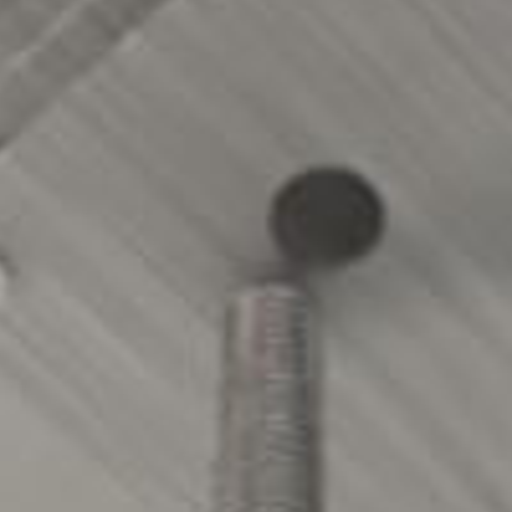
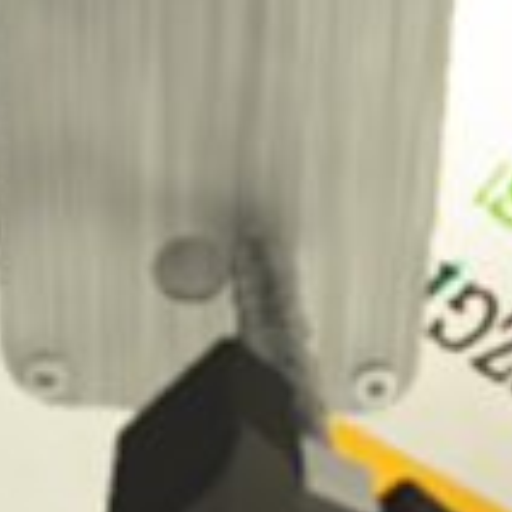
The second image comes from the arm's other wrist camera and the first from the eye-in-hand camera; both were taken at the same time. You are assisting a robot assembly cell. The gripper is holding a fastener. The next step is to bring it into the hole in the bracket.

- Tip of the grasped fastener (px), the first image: (272, 324)
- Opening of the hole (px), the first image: (327, 220)
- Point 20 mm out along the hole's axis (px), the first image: (337, 347)
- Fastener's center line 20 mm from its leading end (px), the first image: (268, 479)
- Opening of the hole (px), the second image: (190, 270)
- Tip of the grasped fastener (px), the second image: (262, 257)
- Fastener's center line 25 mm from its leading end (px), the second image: (279, 368)
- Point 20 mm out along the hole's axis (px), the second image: (182, 362)
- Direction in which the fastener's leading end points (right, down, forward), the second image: [-0.10, -0.53, 0.84]
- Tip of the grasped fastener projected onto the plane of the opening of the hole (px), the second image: (262, 249)
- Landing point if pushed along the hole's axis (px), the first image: (272, 313)
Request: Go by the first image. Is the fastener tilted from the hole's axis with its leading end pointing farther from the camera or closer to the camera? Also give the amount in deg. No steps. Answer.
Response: Closer, 4°
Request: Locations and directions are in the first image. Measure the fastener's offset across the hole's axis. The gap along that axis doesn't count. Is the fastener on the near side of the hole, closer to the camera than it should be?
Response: No
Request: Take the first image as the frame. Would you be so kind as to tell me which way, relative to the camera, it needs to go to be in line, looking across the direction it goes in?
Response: Toward the camera
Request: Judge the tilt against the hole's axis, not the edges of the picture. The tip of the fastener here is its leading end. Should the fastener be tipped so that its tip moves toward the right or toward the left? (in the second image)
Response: Its tip should move toward the right.
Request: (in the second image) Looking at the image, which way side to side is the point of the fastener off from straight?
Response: Left
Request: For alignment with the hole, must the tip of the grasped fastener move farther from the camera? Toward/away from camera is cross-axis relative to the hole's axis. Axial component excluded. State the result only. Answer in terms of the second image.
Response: Yes
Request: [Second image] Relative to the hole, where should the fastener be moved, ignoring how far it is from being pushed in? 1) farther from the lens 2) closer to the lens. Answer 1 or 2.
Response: 1
